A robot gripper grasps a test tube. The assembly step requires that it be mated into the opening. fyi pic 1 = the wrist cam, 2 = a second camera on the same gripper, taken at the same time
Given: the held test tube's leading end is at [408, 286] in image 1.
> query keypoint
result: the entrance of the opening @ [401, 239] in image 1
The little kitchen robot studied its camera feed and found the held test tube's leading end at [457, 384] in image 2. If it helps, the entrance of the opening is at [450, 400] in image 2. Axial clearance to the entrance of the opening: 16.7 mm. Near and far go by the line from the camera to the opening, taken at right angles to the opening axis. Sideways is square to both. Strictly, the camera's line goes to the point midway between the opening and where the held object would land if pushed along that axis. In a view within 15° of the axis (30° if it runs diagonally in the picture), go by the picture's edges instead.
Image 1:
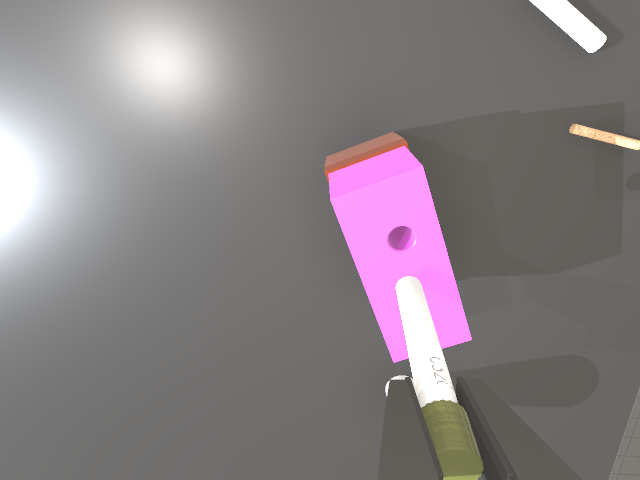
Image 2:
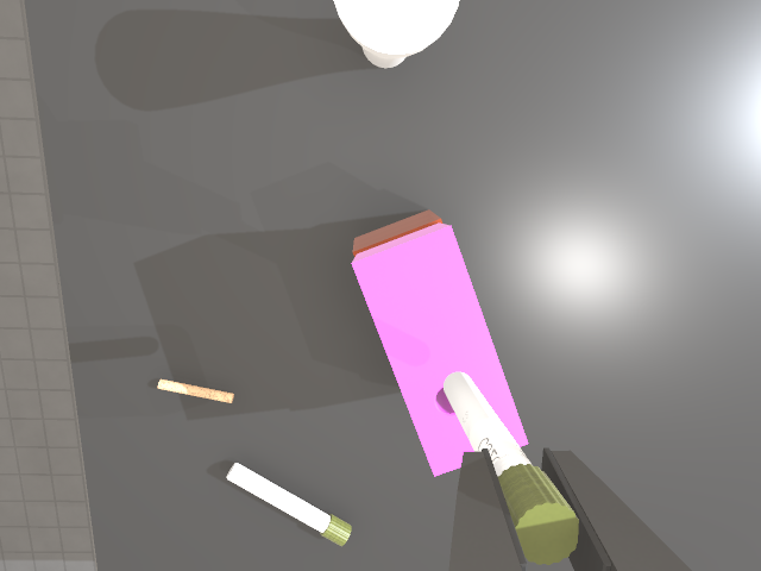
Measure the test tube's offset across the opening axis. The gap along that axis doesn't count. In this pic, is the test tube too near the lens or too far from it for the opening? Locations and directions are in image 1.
Too far
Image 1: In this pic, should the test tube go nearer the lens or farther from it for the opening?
Nearer
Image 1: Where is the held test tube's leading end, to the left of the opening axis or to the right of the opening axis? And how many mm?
4.4 mm left
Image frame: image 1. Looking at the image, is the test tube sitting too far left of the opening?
Yes
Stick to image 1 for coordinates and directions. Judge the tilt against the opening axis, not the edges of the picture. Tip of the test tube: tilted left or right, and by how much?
Right by 3°
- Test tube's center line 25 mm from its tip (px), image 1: [418, 326]
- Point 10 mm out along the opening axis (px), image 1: [406, 249]
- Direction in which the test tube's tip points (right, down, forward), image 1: [0.06, -0.41, 0.91]
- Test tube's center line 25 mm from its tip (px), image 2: [476, 416]
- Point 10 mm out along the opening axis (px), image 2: [454, 411]
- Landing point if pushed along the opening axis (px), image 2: [450, 368]
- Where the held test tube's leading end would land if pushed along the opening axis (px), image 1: [400, 265]
